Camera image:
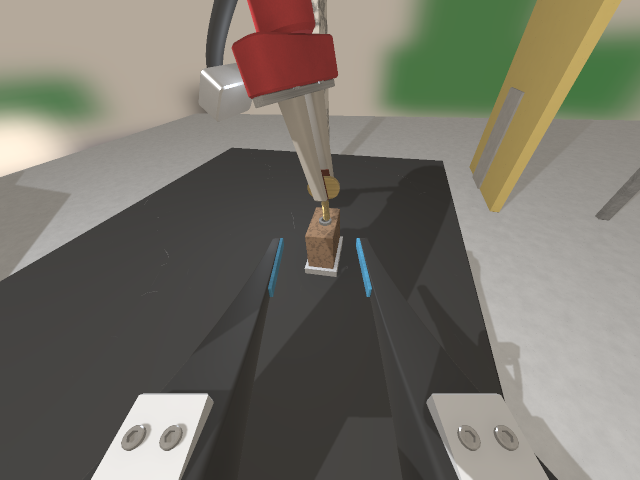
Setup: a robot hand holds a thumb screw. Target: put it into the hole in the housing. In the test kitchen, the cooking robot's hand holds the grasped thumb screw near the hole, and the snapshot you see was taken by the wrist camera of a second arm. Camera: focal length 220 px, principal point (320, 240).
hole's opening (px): (325, 219)
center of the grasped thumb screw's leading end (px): (326, 218)
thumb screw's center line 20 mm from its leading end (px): (325, 202)
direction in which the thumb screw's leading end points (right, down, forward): [0.11, 0.77, 0.62]
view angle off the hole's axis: 54°
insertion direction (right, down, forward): [0.05, 0.75, 0.65]
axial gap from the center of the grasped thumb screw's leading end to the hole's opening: 1.3 mm
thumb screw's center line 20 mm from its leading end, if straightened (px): (326, 203)
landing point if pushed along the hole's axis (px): (326, 219)
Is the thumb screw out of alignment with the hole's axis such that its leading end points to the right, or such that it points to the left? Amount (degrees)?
right, 3°
